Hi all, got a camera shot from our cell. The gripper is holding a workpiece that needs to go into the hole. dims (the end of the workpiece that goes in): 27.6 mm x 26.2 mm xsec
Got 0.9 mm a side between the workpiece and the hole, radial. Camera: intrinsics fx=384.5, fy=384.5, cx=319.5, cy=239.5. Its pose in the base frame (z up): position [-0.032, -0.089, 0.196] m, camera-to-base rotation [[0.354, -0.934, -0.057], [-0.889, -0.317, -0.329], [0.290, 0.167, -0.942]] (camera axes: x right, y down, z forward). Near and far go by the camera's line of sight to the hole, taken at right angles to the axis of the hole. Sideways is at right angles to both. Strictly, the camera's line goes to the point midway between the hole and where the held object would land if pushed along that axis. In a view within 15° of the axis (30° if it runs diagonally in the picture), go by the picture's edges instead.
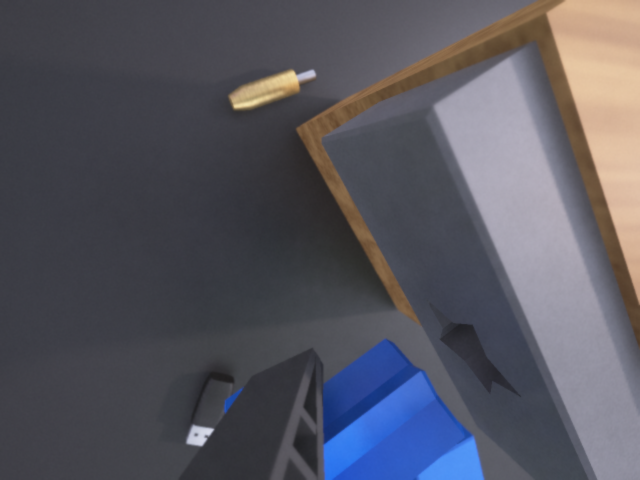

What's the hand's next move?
It's lined up and straight, so guide it straight in.
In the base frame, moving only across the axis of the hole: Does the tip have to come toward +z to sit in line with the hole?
no
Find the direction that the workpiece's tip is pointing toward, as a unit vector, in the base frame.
[0.79, -0.61, 0.01]
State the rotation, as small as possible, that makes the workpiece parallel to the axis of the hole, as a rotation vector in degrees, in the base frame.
[0, 0, 0]
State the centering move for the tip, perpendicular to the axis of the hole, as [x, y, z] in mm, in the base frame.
[0.0, 0.0, -0.8]
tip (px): [425, 385]
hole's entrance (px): [467, 349]
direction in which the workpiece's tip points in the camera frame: [0.82, -0.55, 0.15]
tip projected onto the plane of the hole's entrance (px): [469, 351]
